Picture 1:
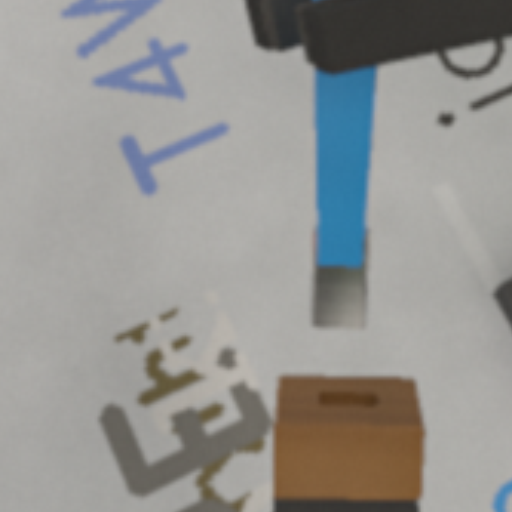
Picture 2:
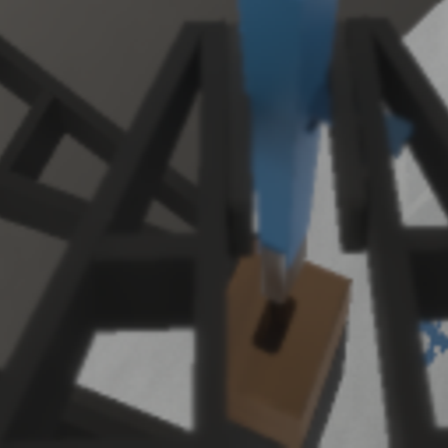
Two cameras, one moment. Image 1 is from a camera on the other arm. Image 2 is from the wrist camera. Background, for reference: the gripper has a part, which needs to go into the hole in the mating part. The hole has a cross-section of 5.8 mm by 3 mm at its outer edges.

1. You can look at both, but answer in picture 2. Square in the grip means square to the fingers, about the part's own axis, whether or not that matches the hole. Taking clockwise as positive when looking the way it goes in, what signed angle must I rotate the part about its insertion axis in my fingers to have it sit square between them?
-29°
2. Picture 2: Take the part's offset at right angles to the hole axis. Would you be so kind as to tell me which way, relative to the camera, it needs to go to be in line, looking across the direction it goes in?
Toward the camera
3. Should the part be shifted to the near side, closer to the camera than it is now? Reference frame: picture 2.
Yes
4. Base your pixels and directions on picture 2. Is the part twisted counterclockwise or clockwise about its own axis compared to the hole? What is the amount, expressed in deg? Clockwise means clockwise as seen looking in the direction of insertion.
5° clockwise
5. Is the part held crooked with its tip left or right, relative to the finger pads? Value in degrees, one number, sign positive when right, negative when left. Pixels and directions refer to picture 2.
0
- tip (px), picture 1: [338, 324]
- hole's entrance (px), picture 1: [348, 399]
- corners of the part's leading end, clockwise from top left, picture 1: [312, 317], [366, 320], [365, 330], [310, 327]
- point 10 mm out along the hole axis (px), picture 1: [351, 302]
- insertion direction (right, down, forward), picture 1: [-0.03, 0.97, 0.24]
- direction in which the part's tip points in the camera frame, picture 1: [-0.03, 0.97, 0.24]
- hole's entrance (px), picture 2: [274, 322]
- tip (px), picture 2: [283, 275]
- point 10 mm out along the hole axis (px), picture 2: [275, 272]
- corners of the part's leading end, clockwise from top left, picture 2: [284, 245], [307, 256], [282, 307], [259, 294]
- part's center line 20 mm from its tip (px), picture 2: [286, 162]
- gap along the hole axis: 7.6 mm
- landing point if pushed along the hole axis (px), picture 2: [282, 313]
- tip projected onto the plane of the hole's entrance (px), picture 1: [336, 396]
